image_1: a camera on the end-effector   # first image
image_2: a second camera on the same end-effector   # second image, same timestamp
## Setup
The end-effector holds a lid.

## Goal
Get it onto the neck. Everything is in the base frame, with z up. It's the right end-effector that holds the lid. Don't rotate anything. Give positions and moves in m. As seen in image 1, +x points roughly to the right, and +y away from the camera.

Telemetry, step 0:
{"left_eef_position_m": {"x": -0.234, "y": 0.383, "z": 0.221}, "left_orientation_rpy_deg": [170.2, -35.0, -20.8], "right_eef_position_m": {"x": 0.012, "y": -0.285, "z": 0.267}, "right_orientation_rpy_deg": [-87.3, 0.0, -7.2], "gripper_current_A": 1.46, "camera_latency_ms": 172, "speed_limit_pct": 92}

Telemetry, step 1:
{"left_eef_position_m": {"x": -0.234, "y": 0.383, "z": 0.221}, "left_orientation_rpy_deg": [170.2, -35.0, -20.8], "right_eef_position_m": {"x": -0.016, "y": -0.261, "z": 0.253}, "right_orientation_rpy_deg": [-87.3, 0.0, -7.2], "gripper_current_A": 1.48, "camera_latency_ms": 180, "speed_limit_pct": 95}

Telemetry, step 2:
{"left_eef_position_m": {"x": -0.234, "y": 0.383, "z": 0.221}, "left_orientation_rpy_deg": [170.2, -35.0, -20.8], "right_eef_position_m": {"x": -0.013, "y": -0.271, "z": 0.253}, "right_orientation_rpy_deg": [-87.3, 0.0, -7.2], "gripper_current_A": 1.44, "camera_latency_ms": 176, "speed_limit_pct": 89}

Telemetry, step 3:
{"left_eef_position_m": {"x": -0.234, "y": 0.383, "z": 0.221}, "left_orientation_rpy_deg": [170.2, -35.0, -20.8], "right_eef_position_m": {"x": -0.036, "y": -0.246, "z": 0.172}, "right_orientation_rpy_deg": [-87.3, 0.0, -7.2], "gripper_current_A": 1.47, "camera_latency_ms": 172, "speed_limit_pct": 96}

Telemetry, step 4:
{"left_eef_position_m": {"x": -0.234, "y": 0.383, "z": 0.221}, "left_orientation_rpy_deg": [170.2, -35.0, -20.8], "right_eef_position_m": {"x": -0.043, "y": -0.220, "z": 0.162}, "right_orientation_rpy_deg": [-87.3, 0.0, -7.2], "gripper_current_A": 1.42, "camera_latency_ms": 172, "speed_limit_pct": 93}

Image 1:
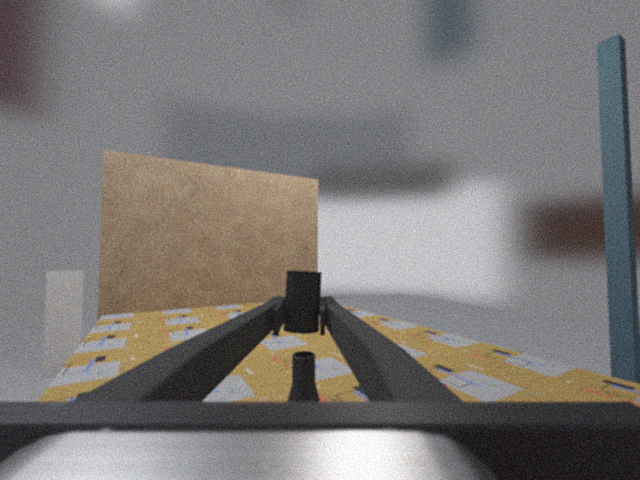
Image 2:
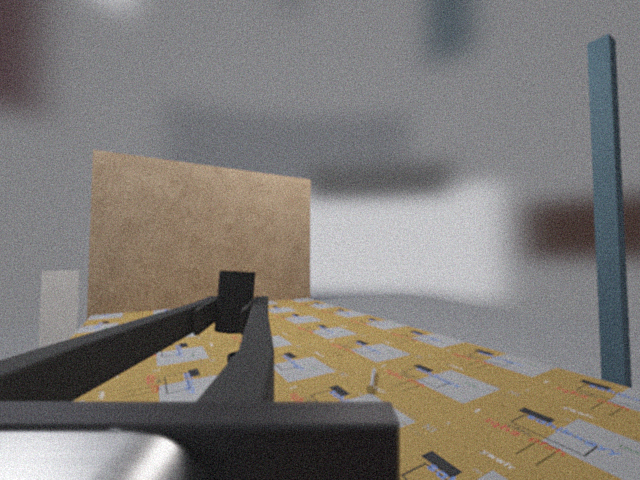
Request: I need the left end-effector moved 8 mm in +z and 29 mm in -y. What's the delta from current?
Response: {"x": 0.000, "y": -0.029, "z": 0.008}

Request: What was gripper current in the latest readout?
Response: 1.42 A

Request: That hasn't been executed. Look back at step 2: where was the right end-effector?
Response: {"x": -0.013, "y": -0.271, "z": 0.253}

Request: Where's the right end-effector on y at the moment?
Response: -0.220
